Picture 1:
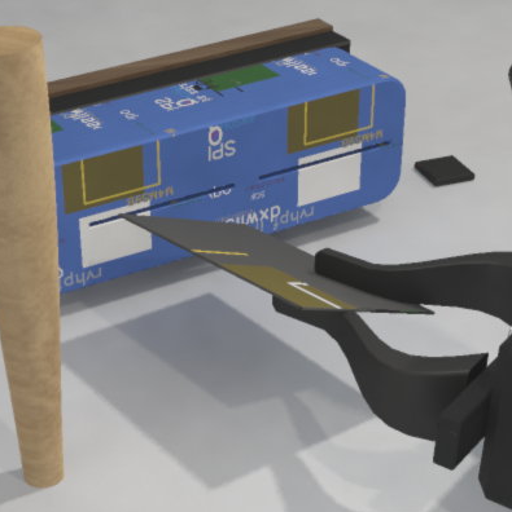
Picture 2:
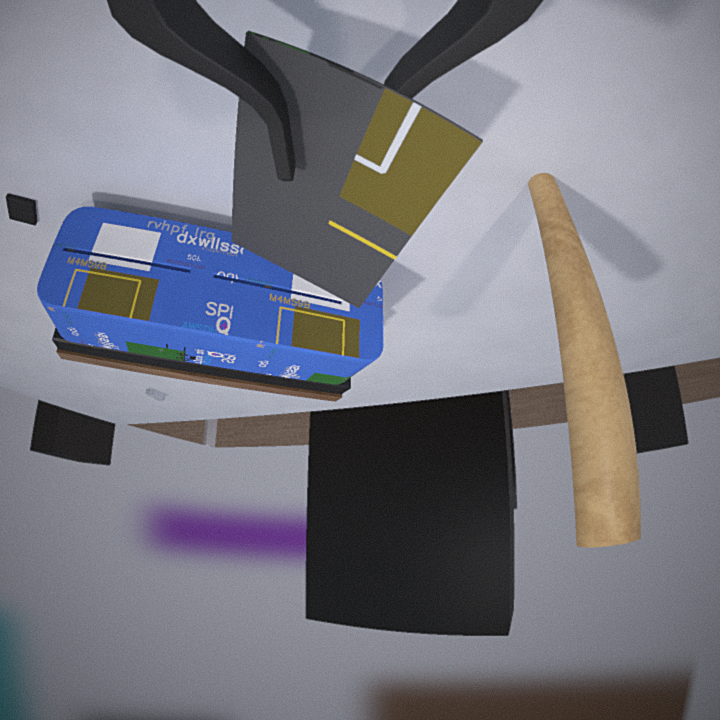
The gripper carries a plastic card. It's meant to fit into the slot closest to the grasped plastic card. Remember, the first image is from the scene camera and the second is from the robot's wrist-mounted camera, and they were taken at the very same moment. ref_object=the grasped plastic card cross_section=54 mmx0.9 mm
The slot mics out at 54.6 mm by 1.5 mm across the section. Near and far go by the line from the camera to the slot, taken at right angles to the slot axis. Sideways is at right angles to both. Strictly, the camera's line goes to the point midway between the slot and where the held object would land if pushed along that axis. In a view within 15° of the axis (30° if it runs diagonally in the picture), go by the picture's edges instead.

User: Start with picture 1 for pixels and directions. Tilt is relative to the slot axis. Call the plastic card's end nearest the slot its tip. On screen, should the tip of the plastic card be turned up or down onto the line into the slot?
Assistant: up
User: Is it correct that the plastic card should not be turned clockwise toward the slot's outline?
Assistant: Yes
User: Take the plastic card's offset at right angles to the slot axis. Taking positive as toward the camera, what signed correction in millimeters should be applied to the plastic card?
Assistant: -3 mm
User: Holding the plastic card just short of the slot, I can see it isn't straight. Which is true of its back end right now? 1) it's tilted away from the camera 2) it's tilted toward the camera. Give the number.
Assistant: 1
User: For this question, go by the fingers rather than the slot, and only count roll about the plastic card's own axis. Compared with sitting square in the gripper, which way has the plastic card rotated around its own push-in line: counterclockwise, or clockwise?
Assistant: It has rotated clockwise, by 24 degrees.
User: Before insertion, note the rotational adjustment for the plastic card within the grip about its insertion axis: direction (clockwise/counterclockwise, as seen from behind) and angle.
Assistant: Counterclockwise, 24°
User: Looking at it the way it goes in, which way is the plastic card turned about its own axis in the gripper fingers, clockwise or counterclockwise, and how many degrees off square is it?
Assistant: 24° clockwise
